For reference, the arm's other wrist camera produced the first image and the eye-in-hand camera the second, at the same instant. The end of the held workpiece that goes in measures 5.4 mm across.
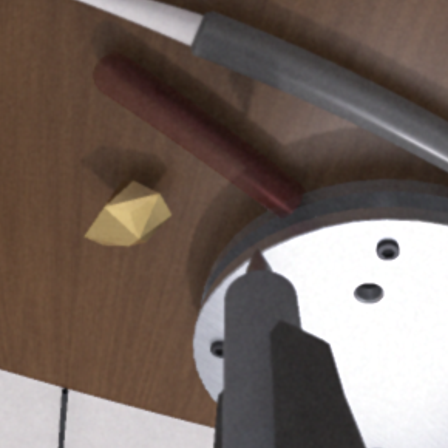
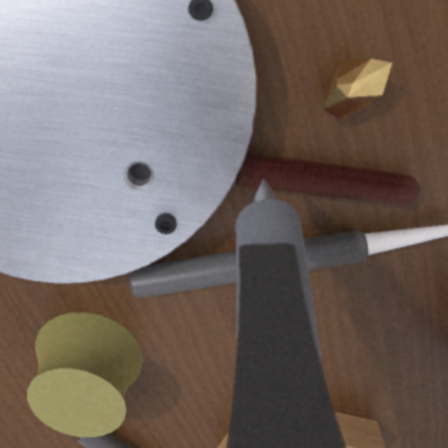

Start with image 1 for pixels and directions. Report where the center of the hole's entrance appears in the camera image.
[368, 293]
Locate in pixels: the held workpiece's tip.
[257, 249]
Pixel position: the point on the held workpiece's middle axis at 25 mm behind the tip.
[262, 328]
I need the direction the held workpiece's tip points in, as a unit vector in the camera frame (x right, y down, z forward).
[0.04, -0.67, 0.74]
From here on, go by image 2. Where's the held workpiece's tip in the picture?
[263, 180]
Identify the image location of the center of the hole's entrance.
[138, 175]
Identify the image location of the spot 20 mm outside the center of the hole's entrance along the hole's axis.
[128, 210]
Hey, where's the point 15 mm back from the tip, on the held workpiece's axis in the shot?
[267, 219]
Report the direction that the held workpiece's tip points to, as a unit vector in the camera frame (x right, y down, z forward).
[0.04, -0.67, 0.74]
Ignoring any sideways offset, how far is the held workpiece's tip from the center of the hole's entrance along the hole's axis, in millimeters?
6.1 mm
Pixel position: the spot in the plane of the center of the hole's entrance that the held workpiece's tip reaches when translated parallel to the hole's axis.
[261, 171]
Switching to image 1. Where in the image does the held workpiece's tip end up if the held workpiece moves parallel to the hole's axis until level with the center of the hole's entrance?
[260, 231]
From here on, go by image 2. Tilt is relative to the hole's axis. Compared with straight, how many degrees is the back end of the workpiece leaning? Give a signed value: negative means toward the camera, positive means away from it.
+11°
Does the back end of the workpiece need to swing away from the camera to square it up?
No
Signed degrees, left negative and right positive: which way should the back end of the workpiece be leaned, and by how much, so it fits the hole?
+2°
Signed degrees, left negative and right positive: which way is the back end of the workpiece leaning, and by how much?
-2°
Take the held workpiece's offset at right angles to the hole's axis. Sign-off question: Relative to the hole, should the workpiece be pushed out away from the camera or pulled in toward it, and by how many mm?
Out away from the camera, 1.7 mm
